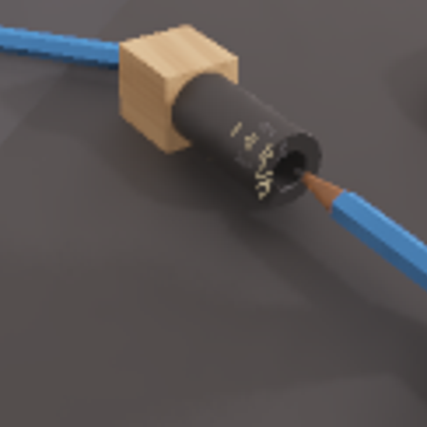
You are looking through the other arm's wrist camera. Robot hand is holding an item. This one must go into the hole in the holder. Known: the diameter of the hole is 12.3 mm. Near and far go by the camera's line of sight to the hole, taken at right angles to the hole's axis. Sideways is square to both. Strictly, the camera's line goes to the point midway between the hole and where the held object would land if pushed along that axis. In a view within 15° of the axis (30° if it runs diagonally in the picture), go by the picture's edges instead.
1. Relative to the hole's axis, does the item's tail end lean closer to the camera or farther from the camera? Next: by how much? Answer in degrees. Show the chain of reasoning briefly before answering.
If it were straight, the item would be seen about 49° from end-on
It's seen about 49° from end-on
Its tail end leans 49 - 49 = 0°
=> 0°
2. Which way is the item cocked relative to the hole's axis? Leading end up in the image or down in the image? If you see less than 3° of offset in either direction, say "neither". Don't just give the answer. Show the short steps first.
Leading end at x=294, y=169
50 mm back along its center line: x=408, y=254
If it were straight, that would be at x=408, y=255
The difference has a component of 0.2 px up in the image
At about 3.76 px/mm, that's 0.2 / 3.76 = 0.1 mm
Its tail end leans asin(0.1 / 50) = 0° that way
=> neither
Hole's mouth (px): x=289, y=170
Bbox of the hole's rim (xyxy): [272, 152, 305, 188]
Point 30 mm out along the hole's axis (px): x=354, y=219
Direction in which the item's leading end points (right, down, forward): [-0.54, -0.46, 0.70]
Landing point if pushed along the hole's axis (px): x=292, y=167
